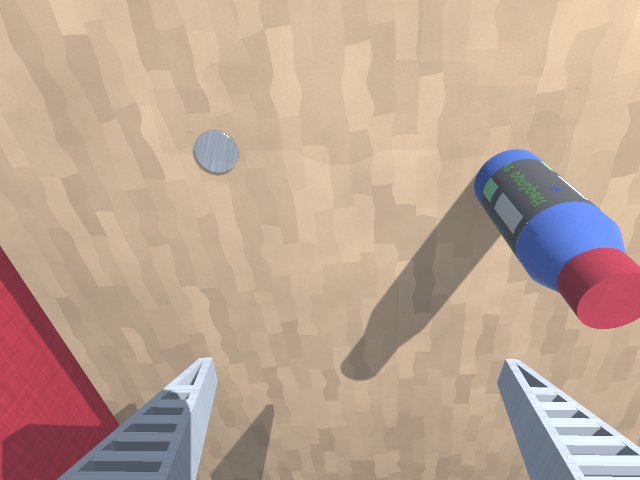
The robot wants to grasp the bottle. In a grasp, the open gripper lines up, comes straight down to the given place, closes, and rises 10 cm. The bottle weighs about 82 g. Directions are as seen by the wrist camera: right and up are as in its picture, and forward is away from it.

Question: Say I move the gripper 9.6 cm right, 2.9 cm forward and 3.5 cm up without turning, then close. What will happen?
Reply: It's held firmly, and lifts cleanly.
